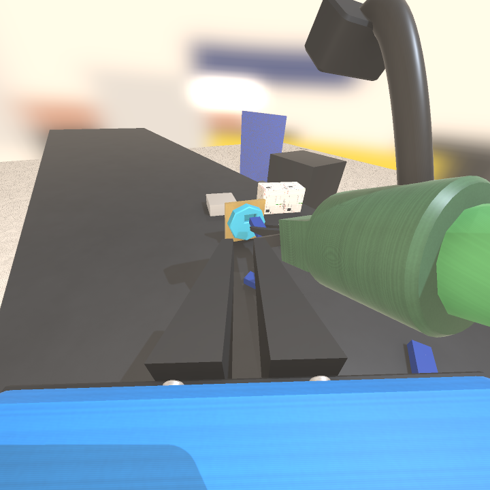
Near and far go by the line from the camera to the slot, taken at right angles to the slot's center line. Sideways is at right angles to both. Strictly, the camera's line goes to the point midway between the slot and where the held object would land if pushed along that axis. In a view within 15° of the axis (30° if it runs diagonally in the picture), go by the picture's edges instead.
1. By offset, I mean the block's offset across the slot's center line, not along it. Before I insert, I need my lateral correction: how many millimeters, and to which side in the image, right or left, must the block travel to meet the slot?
4 mm, left
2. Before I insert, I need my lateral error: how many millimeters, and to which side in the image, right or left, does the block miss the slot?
4 mm, right
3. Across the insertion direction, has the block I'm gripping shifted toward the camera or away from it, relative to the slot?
It has shifted toward the camera.
